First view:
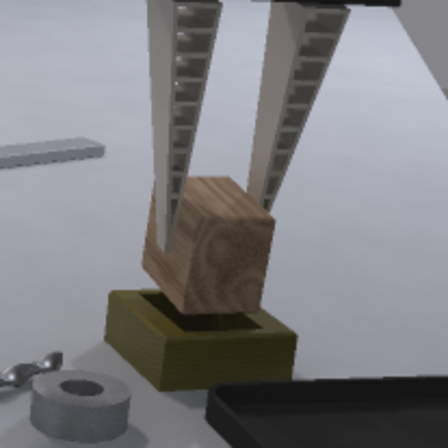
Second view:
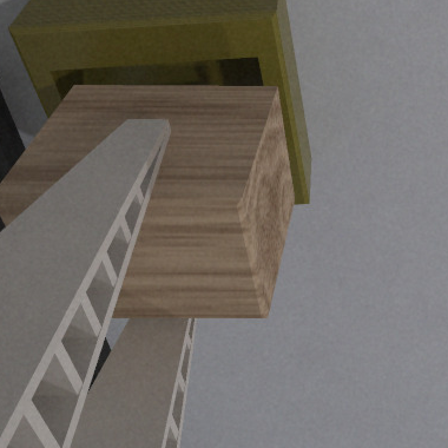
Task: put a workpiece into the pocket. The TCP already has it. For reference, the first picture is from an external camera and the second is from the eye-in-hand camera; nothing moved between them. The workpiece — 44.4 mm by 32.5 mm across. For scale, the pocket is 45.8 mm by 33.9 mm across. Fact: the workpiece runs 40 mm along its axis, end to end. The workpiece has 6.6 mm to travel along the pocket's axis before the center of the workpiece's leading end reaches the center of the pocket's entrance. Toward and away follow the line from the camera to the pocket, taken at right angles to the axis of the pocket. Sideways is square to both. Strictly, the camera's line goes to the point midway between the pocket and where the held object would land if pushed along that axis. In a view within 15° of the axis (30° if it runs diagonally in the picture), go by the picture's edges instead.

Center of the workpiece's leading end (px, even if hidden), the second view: [192, 143]
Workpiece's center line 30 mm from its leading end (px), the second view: [154, 230]
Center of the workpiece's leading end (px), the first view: [198, 290]
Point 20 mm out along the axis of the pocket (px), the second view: [158, 177]
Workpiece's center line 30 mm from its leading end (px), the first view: [210, 220]
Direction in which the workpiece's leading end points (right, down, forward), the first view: [-0.14, 0.90, 0.42]
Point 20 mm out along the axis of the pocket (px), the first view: [206, 262]
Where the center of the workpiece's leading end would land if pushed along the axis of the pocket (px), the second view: [196, 127]
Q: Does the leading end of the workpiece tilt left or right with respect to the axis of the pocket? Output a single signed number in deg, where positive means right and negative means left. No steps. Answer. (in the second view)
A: 5
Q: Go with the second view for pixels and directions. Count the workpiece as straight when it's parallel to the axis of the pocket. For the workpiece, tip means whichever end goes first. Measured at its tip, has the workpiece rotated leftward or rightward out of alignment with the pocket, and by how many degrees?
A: Rightward, 5°
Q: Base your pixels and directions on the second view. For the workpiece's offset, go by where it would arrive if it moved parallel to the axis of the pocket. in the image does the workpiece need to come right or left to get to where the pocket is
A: left
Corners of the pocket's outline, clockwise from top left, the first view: [138, 293], [214, 291], [264, 329], [184, 332]
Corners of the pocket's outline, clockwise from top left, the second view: [49, 70], [257, 56], [281, 173], [98, 188]
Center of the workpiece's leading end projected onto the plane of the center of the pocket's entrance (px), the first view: [196, 306]
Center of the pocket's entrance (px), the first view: [200, 310]
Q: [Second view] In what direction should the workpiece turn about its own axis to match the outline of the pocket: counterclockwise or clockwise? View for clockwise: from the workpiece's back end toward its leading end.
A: Counterclockwise
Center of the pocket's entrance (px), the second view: [174, 126]
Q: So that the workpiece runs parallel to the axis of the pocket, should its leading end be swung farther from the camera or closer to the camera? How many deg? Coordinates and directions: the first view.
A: Closer, 5°
